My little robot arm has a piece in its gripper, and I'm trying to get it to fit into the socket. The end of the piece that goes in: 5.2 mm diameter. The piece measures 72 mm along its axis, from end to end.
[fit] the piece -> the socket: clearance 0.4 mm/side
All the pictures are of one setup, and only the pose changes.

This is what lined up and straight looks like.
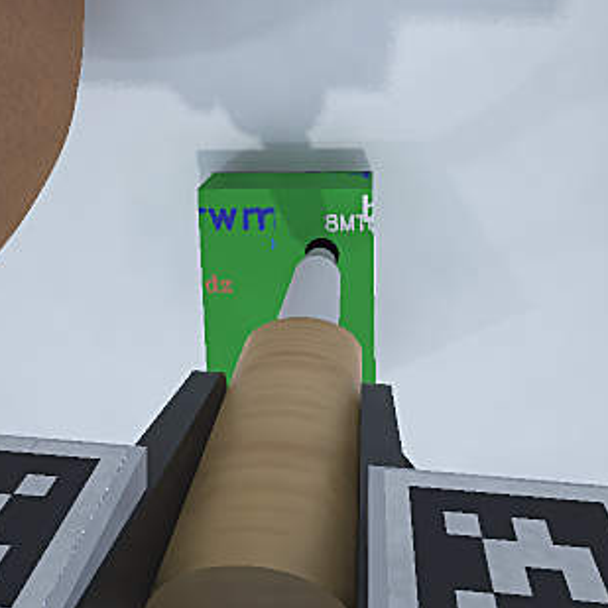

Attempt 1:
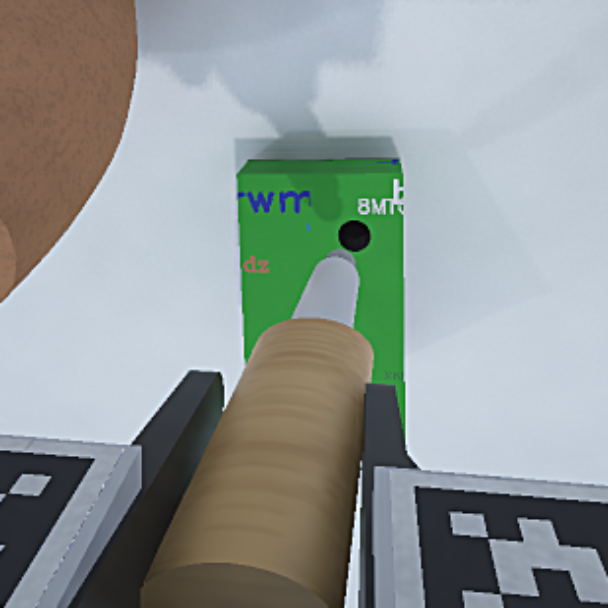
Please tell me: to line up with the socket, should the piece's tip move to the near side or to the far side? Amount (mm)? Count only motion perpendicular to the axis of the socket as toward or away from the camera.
Near side, 1.1 mm
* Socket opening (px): [354, 236]
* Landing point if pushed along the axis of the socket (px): [343, 240]
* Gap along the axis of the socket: 10.8 mm

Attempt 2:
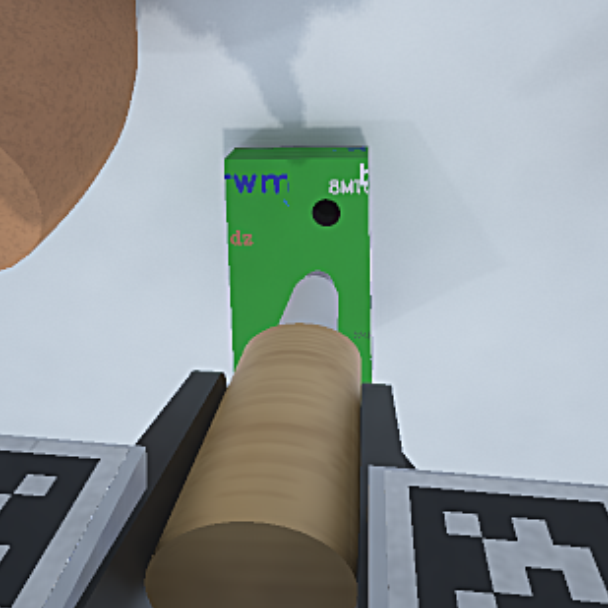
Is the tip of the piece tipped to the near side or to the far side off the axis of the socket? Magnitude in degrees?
Far side, 5°
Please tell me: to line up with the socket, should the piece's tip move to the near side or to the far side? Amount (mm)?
Near side, 3.4 mm
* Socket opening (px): [326, 212]
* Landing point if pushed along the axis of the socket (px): [328, 229]
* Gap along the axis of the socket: 29.8 mm

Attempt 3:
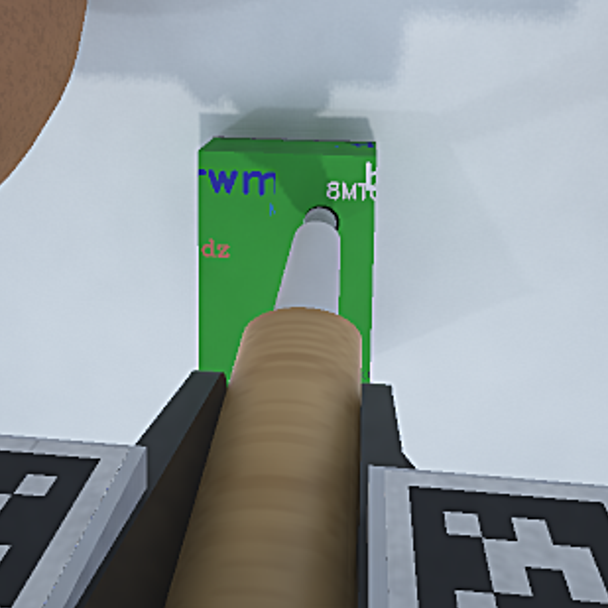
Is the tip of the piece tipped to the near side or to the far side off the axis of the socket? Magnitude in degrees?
Near side, 10°
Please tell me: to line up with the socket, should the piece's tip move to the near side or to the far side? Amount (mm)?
Far side, 1.2 mm
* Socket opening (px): [321, 222]
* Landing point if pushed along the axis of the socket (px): [321, 214]
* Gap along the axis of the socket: 2.2 mm

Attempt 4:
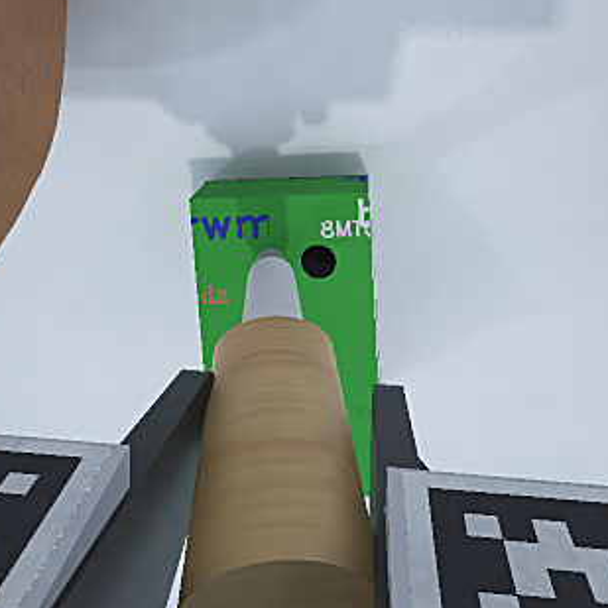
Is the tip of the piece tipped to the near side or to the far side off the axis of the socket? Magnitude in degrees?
Far side, 3°
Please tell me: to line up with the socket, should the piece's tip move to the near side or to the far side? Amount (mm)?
Near side, 2.2 mm
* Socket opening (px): [318, 261]
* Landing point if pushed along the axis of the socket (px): [271, 260]
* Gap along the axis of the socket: 0.4 mm

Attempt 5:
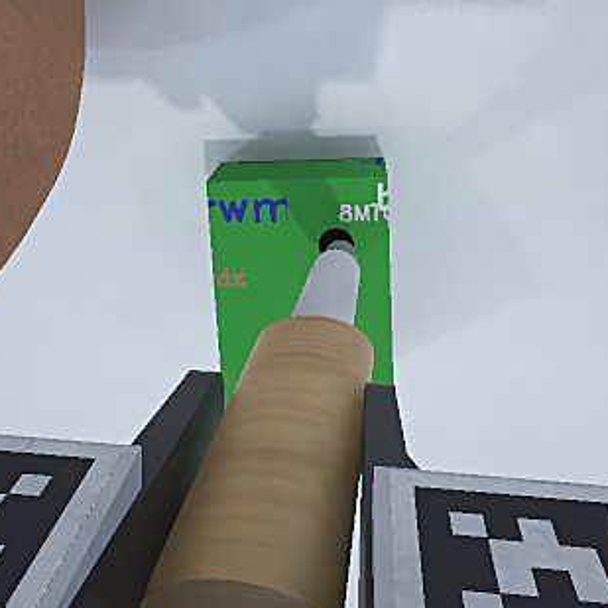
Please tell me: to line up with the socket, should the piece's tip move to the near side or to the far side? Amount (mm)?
Near side, 1.0 mm
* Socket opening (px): [336, 245]
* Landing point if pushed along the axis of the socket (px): [341, 251]
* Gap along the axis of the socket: 0.3 mm

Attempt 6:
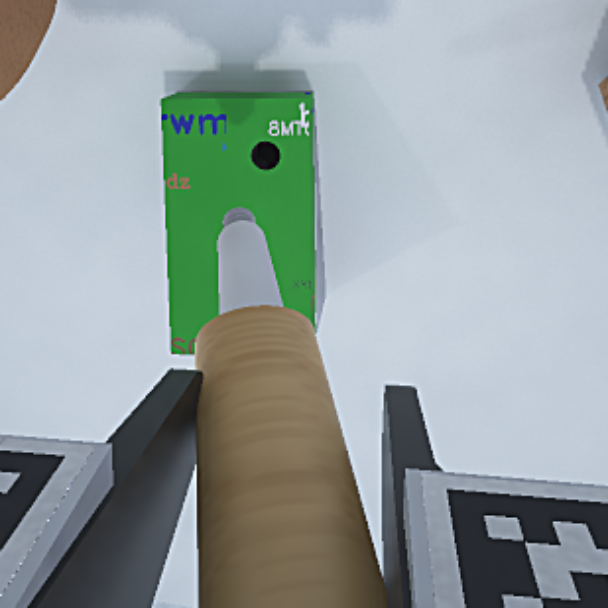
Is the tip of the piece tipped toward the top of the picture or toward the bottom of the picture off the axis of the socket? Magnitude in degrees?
Up, 10°
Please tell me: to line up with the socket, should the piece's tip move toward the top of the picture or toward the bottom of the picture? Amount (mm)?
Up, 5.3 mm
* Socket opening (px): [265, 155]
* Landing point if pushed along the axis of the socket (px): [262, 181]
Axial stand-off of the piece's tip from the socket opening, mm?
Can't tell exactly from nearly end-on: roughly 22 to 37 mm. A look from the side would help.
